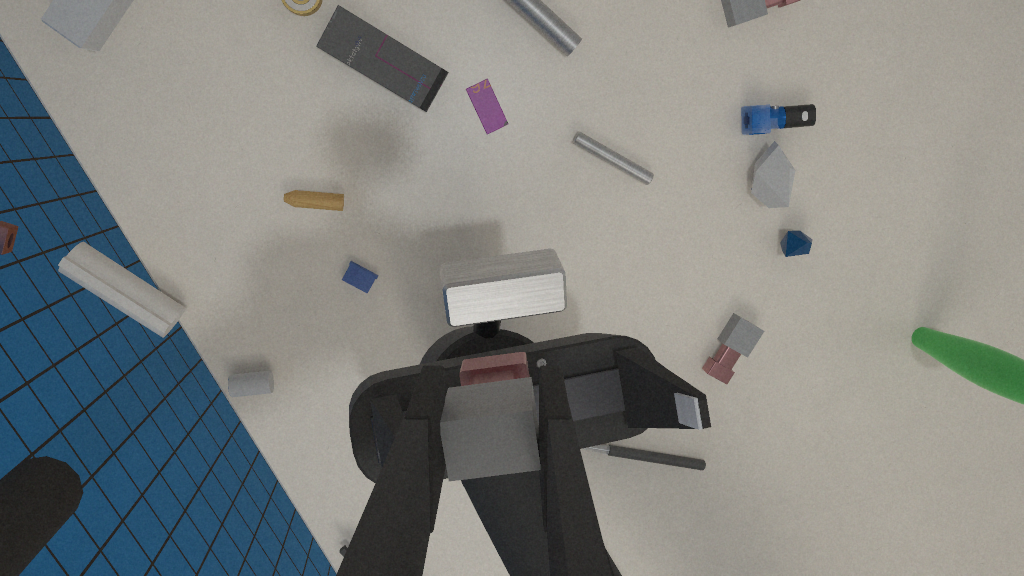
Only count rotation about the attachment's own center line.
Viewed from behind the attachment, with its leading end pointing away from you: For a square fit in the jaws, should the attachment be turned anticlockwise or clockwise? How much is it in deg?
8 deg clockwise
